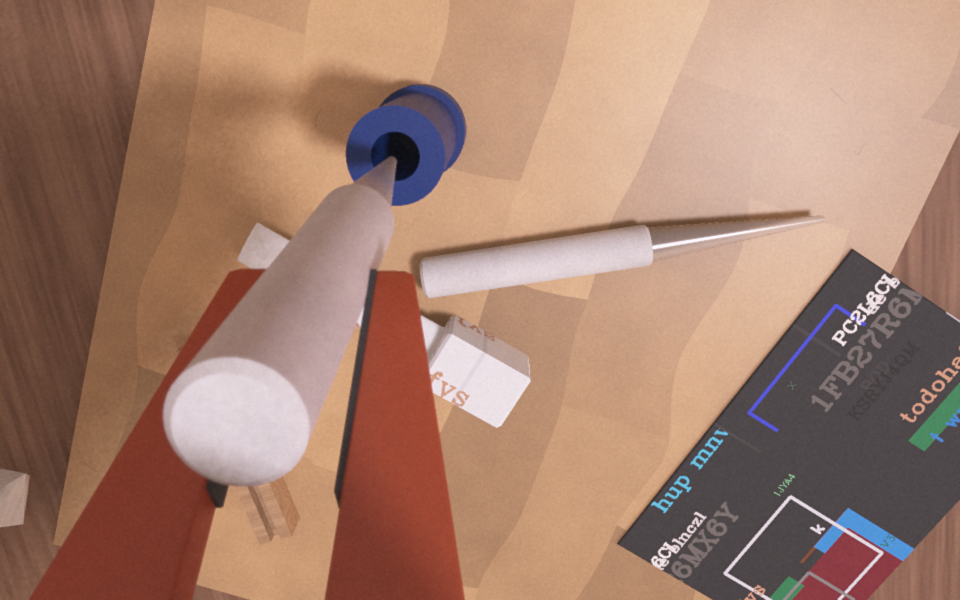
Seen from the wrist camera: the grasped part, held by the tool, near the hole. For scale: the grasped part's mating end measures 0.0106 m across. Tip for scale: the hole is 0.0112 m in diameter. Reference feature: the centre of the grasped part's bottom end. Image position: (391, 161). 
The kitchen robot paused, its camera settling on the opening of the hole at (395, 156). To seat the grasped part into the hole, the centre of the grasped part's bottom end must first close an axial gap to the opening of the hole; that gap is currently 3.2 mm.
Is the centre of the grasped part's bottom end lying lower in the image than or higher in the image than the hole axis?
lower

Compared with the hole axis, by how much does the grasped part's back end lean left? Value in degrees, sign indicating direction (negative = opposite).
-1

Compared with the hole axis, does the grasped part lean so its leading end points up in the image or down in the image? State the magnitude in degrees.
3° up

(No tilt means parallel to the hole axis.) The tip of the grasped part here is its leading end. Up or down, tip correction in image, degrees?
Down 3°

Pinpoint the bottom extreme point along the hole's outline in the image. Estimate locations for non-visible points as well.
(396, 181)

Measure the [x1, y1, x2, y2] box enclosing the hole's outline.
[370, 131, 419, 181]

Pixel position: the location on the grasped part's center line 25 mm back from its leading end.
(377, 185)

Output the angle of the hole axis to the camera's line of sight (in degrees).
10

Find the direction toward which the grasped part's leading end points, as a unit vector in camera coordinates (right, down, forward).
[0.01, -0.34, 0.94]

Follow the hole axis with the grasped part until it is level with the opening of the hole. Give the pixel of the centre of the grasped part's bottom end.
(393, 159)

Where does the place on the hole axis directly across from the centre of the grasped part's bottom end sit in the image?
(393, 158)

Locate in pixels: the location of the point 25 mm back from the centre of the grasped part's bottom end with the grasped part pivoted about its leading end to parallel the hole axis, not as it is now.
(375, 178)

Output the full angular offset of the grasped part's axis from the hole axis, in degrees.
3
